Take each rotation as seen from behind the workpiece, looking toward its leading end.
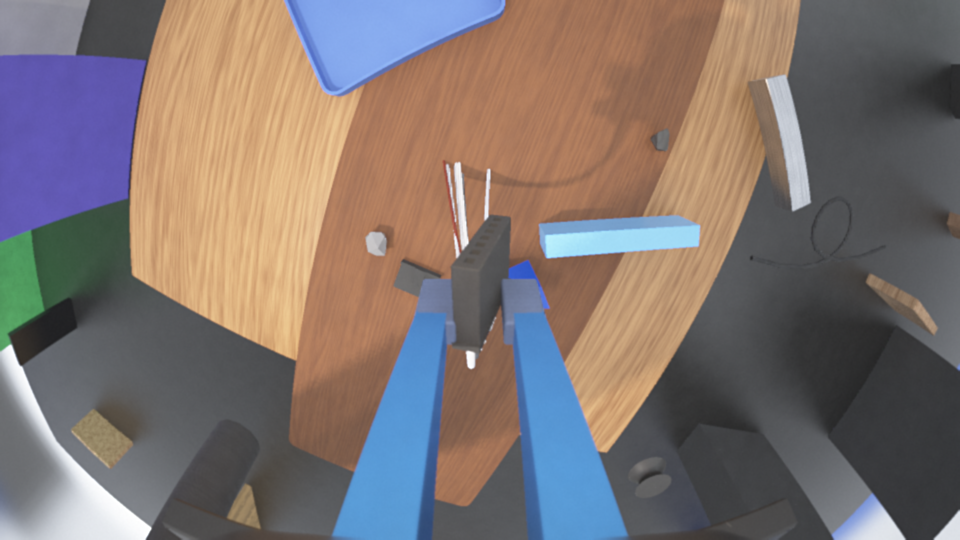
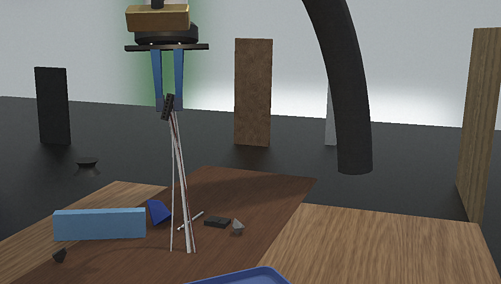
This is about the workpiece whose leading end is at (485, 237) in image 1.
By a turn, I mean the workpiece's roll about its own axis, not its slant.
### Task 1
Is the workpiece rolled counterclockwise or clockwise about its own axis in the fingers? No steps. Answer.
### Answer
Counterclockwise
